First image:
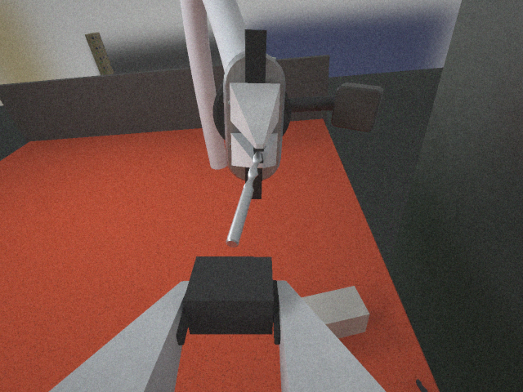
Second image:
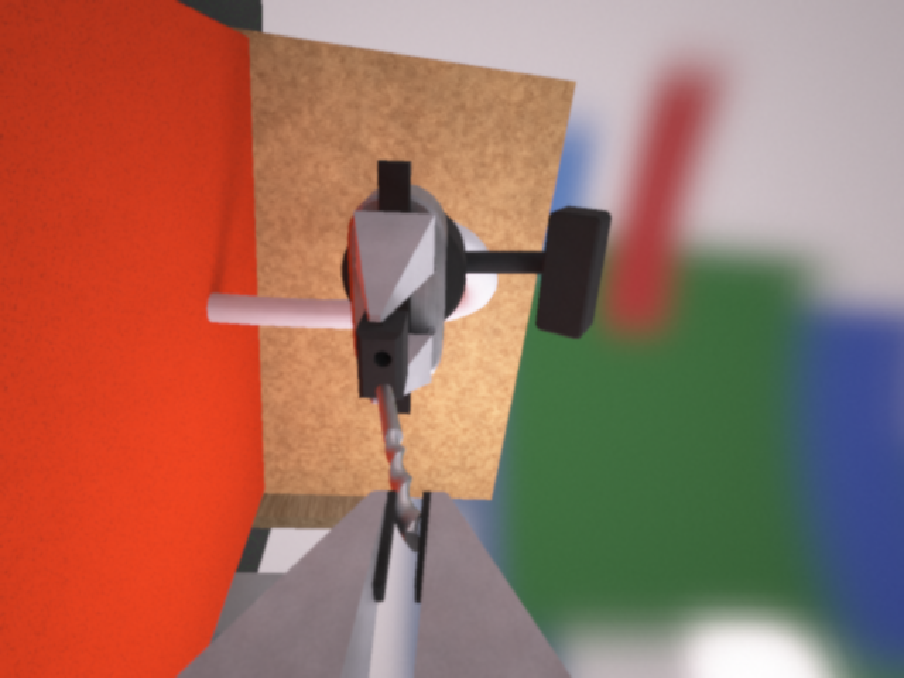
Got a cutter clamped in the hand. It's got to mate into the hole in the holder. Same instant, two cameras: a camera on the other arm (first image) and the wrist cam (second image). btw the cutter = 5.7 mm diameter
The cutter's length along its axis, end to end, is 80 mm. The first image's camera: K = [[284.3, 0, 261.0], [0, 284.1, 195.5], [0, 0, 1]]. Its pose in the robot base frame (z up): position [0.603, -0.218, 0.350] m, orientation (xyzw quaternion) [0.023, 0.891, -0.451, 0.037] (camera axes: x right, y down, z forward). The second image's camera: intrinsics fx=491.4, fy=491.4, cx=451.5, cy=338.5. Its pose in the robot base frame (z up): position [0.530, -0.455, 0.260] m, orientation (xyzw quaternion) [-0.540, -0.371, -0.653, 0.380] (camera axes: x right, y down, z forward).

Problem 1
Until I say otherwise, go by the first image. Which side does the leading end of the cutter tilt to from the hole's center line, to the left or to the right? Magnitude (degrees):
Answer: left, 8°
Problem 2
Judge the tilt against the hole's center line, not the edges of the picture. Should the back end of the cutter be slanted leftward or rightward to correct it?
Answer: It should be slanted leftward.
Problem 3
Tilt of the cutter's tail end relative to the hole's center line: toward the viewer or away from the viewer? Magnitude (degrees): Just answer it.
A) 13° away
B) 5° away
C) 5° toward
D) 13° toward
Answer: D
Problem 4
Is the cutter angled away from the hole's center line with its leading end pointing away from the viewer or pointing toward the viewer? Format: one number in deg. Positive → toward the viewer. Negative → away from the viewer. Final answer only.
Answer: -13
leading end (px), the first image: (231, 244)
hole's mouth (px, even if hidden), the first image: (245, 265)
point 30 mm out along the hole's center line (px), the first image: (248, 222)
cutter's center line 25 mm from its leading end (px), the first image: (243, 204)
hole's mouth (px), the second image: (382, 359)
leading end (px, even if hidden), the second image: (384, 390)
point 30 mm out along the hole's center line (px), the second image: (368, 403)
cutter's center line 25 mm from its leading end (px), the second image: (389, 421)
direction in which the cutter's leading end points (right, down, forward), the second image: [-0.20, -0.27, 0.94]
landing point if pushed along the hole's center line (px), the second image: (388, 375)
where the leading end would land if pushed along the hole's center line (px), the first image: (229, 262)
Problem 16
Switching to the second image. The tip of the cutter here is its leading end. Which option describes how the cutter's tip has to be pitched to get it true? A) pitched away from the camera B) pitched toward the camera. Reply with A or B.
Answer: B
